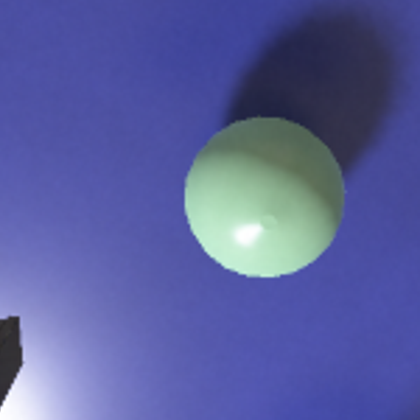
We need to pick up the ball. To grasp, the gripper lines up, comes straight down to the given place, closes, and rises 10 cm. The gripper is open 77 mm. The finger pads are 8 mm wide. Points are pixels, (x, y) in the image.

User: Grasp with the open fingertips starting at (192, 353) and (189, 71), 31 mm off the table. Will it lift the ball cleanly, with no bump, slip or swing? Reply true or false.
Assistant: false
